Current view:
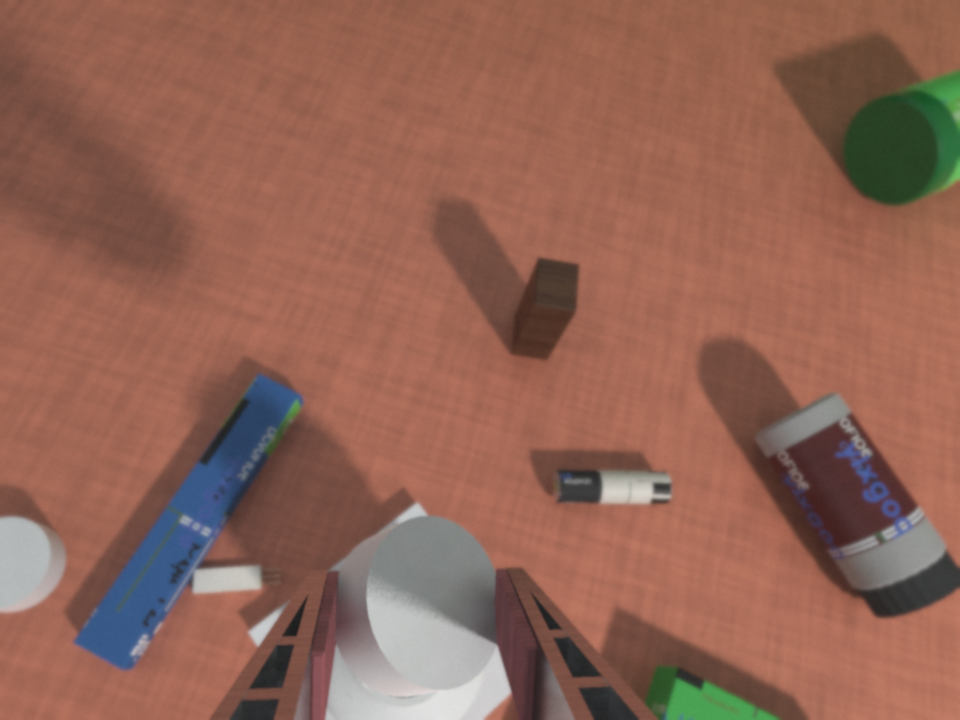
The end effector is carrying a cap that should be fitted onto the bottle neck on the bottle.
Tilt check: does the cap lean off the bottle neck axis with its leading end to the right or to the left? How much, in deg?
Left, 31°
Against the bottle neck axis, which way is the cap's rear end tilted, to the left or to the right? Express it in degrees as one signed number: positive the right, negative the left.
31
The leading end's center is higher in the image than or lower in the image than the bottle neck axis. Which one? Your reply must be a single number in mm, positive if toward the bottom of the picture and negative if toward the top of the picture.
-8
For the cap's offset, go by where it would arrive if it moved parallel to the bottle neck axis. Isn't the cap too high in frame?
Yes
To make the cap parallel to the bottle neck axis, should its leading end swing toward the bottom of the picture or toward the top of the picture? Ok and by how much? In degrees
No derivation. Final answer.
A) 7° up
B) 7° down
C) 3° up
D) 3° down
A
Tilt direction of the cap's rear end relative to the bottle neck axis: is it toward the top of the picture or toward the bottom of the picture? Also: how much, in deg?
Up, 7°
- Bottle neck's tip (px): (405,650)
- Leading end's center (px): (400,610)
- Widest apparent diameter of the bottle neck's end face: 110 px
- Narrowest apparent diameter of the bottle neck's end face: 100 px
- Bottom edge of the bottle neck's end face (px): (403,706)
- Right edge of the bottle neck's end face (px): (455,650)
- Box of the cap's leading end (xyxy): [330, 532, 462, 696]
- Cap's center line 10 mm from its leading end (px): (427,601)
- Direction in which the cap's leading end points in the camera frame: [-0.63, 0.42, 0.66]
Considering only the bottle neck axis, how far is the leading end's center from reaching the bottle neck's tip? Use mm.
Can't tell exactly from nearly end-on: about 40 to 61 mm. A look from the side would settle it.
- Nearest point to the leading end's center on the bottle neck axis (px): (414,652)
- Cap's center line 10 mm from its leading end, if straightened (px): (401,608)
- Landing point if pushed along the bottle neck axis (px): (395,618)
